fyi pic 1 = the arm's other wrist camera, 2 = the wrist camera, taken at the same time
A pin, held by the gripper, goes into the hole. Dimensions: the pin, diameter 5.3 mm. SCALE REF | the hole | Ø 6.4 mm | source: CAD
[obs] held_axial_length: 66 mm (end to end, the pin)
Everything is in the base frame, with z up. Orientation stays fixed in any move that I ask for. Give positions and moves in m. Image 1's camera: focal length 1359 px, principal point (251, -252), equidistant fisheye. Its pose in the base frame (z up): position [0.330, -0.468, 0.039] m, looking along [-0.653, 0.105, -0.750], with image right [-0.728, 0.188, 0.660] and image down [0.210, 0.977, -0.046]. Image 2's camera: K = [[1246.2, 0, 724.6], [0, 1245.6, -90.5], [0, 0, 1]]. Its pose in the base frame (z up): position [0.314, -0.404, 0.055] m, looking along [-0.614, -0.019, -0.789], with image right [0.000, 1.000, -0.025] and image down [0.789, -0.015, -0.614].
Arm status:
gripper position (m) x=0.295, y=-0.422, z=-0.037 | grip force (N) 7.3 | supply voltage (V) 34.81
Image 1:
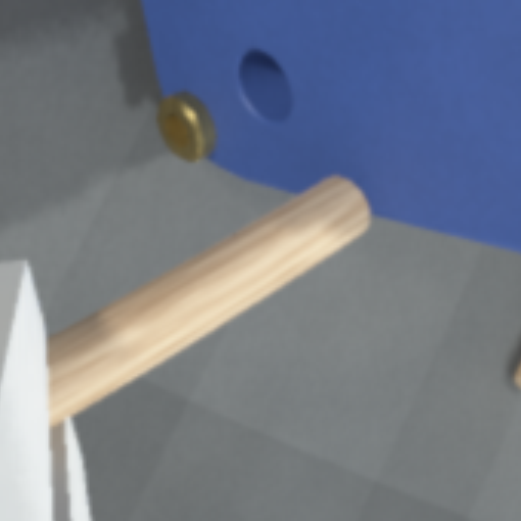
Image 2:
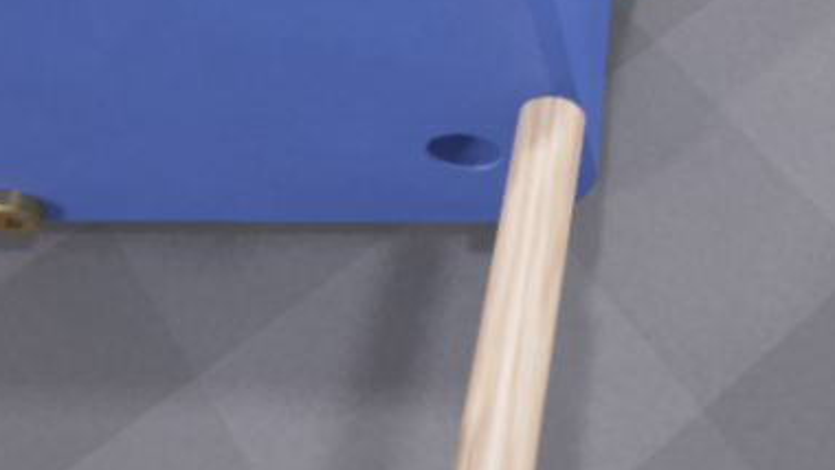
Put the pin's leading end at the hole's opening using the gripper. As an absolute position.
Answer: x=0.295, y=-0.431, z=-0.045
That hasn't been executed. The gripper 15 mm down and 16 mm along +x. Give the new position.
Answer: x=0.311, y=-0.422, z=-0.052
